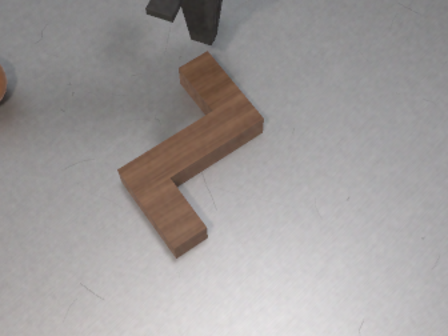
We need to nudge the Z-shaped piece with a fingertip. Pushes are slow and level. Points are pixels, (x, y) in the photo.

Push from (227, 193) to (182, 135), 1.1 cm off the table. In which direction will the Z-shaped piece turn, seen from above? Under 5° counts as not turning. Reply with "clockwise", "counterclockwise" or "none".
none
